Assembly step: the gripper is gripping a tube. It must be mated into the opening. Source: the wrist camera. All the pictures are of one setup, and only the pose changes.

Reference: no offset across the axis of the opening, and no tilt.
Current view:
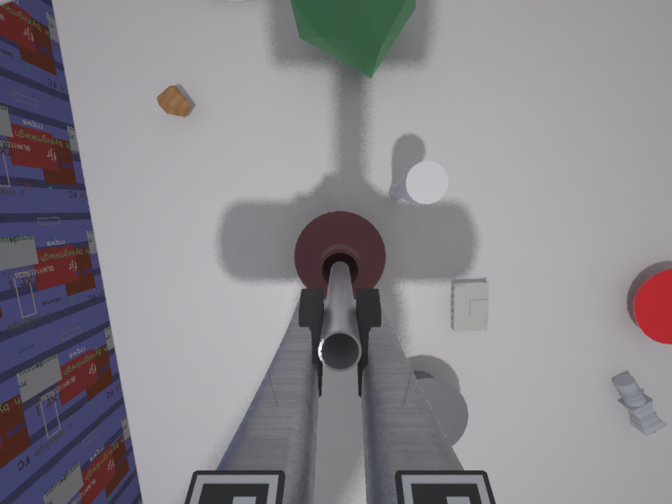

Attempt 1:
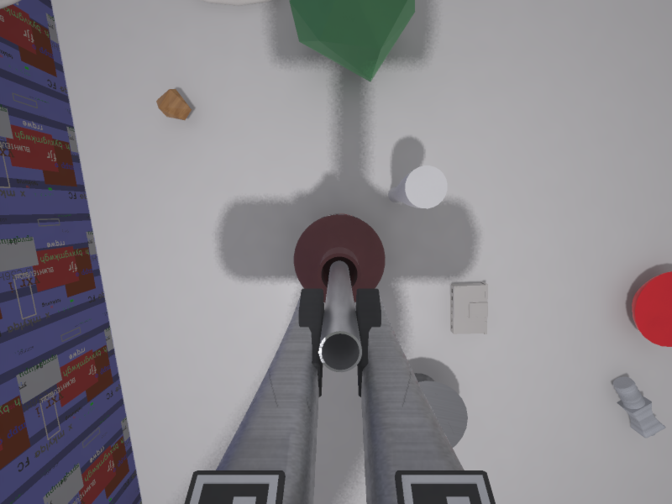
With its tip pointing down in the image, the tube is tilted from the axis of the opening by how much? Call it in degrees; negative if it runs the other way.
0
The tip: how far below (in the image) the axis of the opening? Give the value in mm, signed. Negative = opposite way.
-2.5
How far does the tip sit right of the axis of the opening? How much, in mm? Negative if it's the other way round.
-0.1
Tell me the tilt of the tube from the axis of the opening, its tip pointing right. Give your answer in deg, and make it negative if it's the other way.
0
